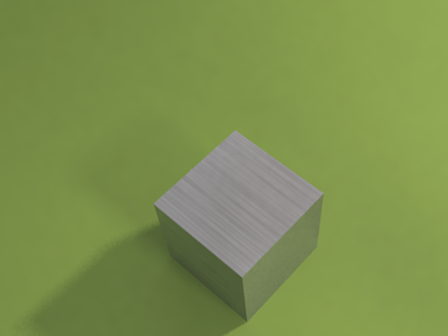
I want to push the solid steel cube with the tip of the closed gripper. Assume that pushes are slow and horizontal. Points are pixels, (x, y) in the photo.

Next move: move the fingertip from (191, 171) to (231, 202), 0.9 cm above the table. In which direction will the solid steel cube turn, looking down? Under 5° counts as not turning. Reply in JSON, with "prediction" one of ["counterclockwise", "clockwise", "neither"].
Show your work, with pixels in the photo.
In the photo, it goes mostly right.
The center of mass is at (241, 227). Projected to the push's height, it's at (242, 241).
The push's line passes above the center of mass.
Pushing right, above the center of mass, turns it clockwise.
Answer: {"prediction": "clockwise"}
